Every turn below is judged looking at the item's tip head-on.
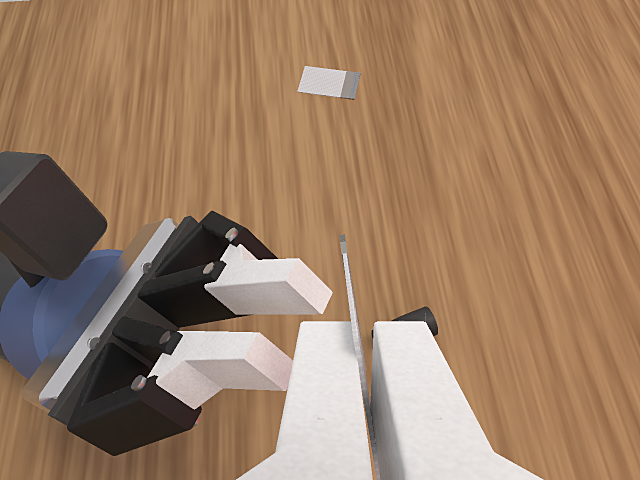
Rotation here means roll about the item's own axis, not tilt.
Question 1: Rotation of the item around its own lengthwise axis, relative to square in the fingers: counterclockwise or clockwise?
clockwise

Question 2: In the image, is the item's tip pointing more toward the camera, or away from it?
away

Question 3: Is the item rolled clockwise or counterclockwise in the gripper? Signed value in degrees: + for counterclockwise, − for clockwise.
-10
